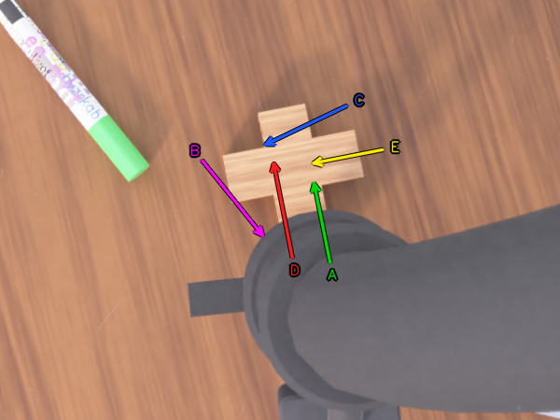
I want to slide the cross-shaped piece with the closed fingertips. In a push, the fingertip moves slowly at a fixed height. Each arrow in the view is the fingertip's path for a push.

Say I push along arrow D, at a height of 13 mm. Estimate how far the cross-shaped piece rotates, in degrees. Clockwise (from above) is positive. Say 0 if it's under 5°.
22
